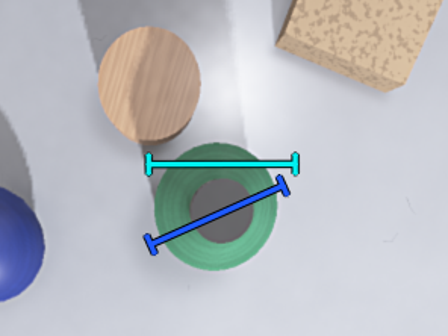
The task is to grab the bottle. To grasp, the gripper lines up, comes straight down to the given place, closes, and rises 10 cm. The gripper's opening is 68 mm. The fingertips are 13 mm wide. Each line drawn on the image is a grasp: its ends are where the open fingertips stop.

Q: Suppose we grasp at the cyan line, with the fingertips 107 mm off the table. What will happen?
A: It slips out as the fingers close.
